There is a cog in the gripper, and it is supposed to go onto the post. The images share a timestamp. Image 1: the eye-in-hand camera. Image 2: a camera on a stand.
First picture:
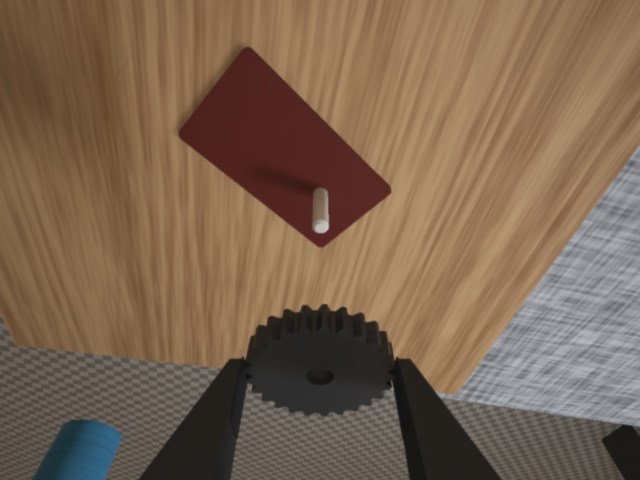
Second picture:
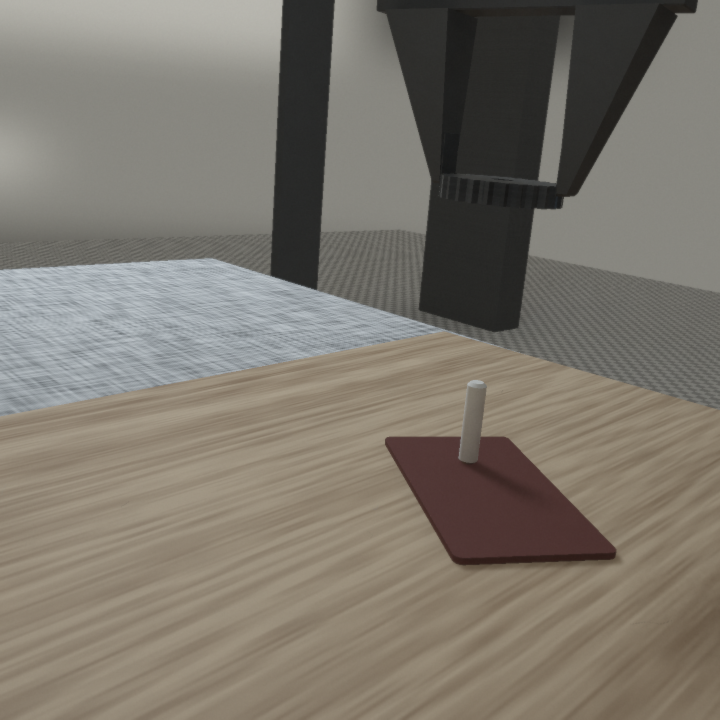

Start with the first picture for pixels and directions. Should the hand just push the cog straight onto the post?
Yes. It's lined up and straight, so slide it straight on.
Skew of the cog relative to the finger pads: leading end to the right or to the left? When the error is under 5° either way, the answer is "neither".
neither
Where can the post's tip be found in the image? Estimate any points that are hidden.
(320, 228)
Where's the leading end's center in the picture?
(320, 354)
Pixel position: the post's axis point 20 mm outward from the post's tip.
(320, 252)
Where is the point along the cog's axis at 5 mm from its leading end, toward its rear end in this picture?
(319, 367)
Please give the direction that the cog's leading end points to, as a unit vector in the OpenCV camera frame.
[0.01, -0.59, 0.81]
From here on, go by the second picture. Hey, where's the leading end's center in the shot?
(499, 201)
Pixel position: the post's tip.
(477, 382)
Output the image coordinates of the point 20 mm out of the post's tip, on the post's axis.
(483, 336)
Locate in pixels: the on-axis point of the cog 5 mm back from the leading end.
(501, 188)
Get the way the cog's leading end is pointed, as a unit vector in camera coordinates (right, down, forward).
[-0.08, 0.96, 0.28]
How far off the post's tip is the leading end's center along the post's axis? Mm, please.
75.9 mm
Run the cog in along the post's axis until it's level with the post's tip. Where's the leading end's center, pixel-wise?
(477, 381)
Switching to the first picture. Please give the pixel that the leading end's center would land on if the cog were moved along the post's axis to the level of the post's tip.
(320, 228)
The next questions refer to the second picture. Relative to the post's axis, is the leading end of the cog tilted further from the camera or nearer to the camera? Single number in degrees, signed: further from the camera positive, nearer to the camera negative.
0
